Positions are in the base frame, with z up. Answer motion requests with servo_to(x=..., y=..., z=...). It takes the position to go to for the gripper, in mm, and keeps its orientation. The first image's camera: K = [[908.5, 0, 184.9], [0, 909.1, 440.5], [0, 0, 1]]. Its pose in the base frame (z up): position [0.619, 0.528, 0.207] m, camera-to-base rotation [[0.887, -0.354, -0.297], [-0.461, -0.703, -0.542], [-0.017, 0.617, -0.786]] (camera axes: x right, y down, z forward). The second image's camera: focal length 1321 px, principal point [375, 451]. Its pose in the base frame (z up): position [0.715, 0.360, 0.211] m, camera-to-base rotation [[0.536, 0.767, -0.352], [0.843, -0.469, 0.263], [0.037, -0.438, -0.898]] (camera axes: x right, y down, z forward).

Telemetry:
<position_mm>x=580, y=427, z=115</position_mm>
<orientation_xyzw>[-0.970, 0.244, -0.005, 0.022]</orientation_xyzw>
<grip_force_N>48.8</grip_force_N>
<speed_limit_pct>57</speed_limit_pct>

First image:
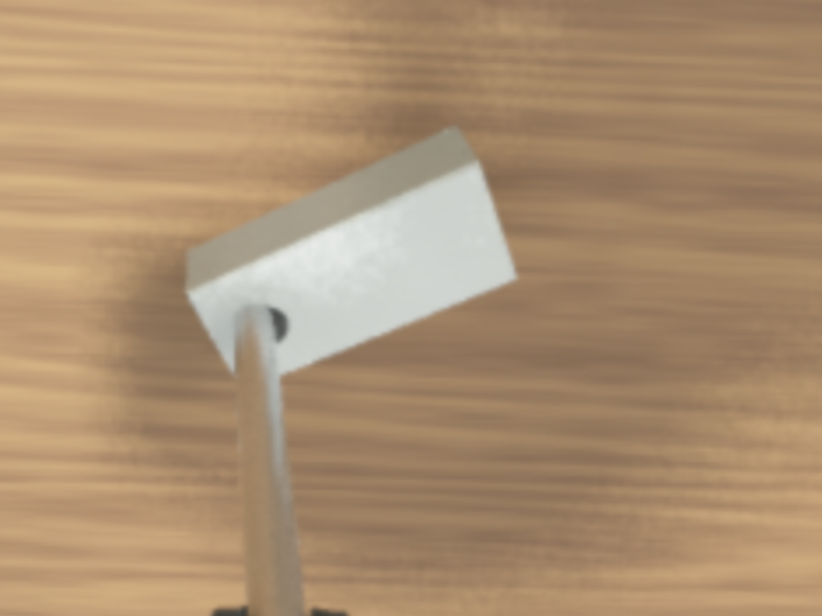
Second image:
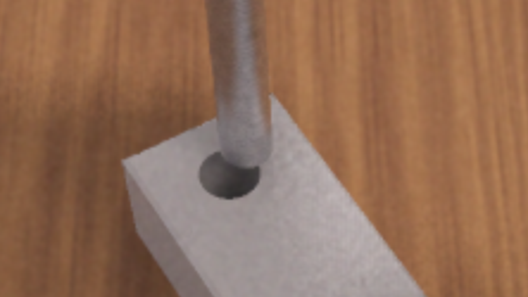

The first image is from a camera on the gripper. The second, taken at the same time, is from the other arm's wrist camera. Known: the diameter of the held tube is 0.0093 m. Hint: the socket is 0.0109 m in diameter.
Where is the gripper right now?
x=580, y=427, z=115
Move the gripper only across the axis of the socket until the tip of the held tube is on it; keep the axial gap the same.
servo_to(x=582, y=423, z=115)
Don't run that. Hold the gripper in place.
servo_to(x=580, y=427, z=115)
